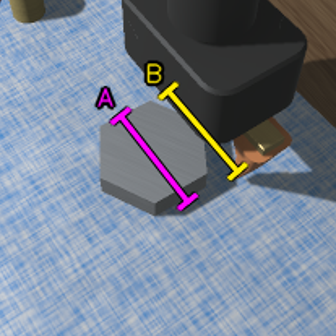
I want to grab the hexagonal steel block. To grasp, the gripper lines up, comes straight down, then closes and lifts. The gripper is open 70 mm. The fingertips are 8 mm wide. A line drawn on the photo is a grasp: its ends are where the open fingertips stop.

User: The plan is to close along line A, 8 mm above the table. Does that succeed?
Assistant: Yes
